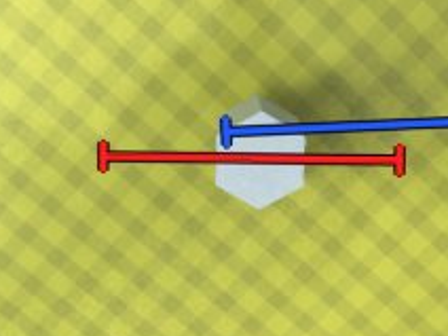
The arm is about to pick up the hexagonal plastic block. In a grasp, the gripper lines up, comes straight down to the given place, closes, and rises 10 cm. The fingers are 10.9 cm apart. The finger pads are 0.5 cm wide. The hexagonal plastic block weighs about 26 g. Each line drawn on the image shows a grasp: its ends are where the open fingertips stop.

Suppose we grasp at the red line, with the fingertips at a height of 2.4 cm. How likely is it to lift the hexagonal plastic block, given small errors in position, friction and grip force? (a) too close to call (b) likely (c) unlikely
b
